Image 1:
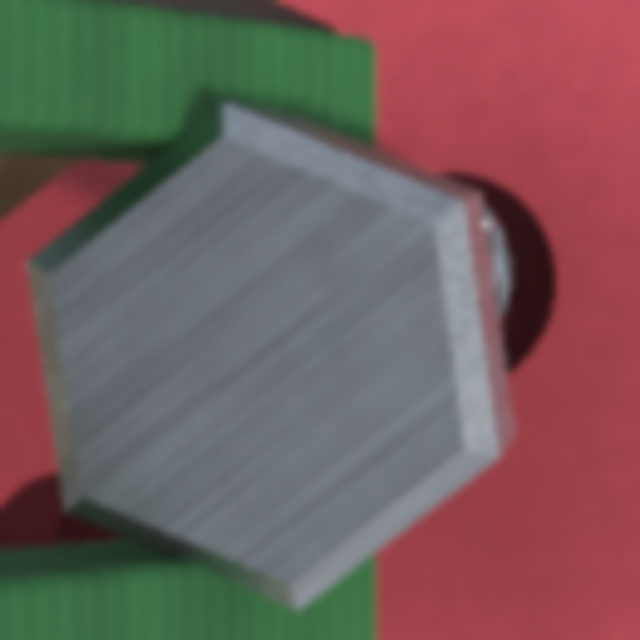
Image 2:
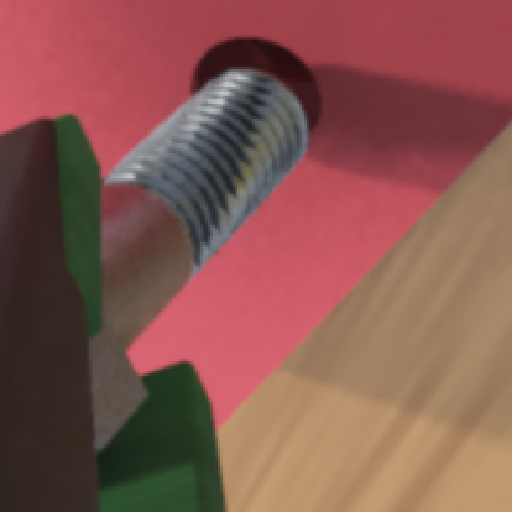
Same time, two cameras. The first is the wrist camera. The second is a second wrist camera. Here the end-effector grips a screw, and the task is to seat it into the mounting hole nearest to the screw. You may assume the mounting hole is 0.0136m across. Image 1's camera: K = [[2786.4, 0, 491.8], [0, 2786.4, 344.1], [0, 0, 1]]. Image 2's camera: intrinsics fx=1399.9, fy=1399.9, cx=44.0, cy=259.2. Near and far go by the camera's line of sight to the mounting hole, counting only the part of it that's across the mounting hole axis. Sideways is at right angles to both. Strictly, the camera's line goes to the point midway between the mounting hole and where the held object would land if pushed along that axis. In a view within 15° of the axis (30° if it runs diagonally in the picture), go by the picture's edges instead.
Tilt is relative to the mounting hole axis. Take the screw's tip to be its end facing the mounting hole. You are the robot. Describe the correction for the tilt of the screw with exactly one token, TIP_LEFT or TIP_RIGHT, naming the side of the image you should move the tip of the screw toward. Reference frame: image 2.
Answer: TIP_LEFT

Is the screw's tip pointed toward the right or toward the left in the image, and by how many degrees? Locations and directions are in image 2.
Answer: Toward the right, 8°

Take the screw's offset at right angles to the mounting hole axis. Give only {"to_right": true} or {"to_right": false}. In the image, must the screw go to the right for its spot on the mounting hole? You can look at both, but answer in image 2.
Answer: {"to_right": false}
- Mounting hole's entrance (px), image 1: (447, 282)
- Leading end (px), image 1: (413, 269)
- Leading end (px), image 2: (254, 122)
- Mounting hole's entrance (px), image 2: (254, 97)
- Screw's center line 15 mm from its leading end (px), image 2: (184, 191)
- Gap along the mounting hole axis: 4.2 mm
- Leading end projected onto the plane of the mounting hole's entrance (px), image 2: (266, 101)
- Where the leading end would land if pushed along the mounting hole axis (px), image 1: (429, 271)

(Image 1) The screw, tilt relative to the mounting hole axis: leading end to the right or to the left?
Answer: Left

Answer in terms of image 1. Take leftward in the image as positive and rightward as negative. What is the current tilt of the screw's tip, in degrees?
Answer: 6°

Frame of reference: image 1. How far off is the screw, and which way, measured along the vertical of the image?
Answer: 0.7 mm toward the top

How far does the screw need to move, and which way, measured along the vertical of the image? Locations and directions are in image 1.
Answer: 0.7 mm toward the bottom
